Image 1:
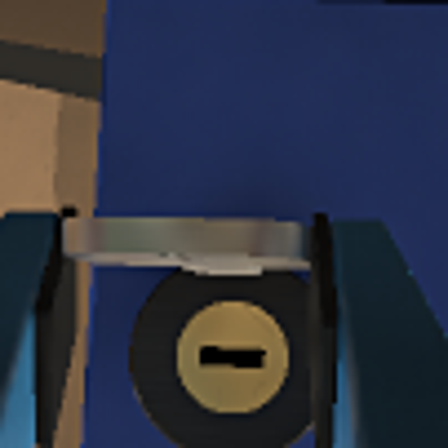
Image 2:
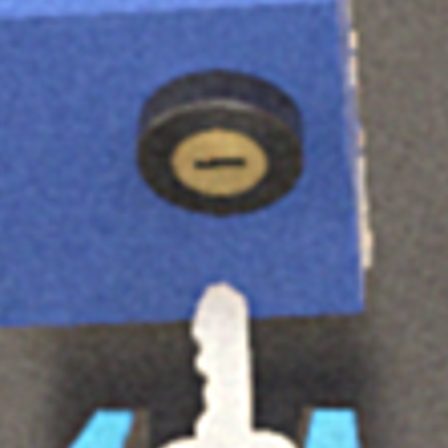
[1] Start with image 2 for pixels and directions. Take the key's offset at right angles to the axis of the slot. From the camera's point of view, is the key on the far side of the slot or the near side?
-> The far side
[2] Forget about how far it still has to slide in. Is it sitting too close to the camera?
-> No
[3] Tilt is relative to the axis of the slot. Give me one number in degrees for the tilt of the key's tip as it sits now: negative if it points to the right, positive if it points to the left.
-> +3°
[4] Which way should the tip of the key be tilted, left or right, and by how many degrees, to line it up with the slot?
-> Right, 3 degrees
